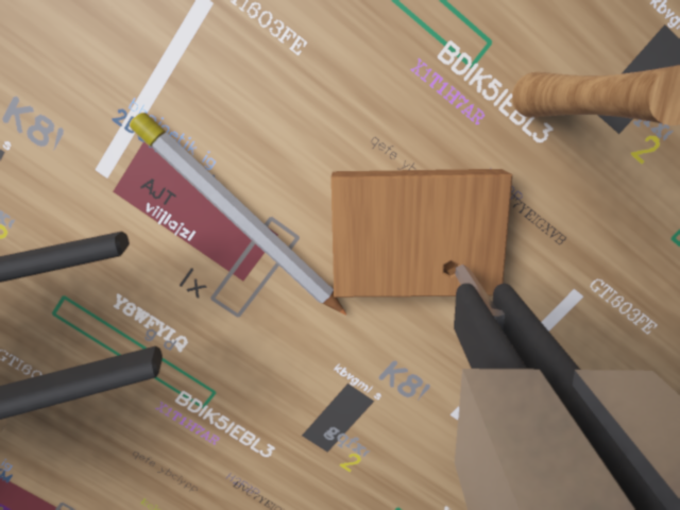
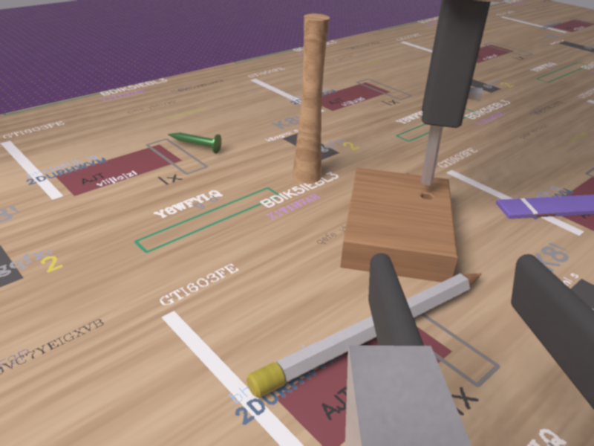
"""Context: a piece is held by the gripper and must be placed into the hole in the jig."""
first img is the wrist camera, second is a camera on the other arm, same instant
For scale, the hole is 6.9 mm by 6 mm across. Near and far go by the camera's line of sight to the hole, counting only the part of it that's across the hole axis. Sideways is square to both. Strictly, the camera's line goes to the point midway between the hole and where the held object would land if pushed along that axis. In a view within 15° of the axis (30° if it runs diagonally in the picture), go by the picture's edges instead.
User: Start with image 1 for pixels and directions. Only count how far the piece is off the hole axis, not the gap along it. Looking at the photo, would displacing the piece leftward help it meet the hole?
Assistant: Yes
